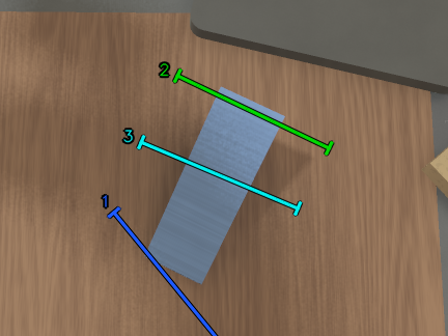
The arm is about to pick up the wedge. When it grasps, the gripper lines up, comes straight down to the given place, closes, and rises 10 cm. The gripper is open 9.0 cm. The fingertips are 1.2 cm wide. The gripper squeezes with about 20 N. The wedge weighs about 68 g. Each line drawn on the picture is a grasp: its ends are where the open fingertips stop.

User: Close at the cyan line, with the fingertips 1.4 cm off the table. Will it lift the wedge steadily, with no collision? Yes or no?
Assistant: Yes
